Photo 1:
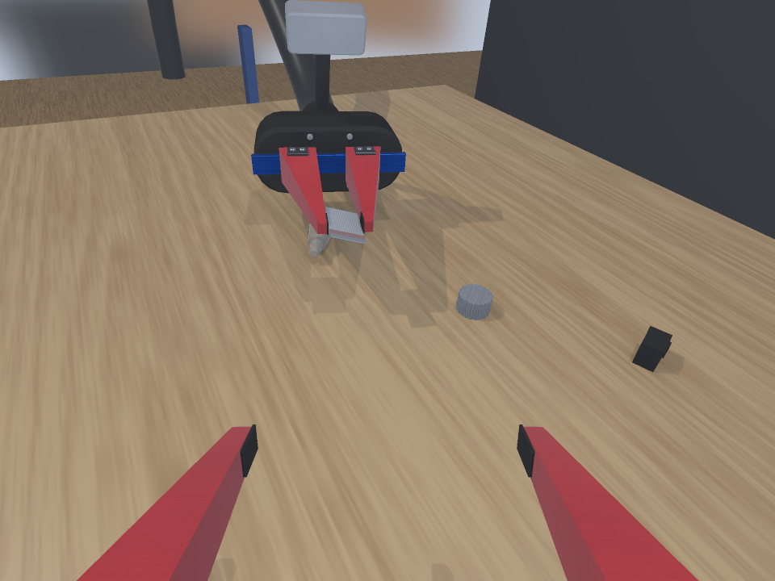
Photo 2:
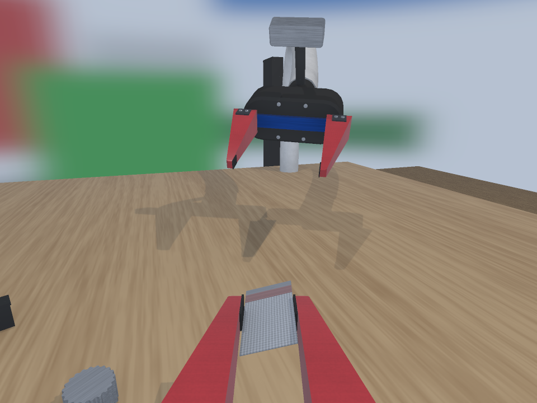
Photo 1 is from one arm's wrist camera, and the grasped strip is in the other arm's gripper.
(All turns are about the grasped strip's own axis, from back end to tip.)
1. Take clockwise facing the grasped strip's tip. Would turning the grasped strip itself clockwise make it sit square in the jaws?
No
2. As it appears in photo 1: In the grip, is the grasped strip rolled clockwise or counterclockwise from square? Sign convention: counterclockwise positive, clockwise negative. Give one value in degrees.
-15
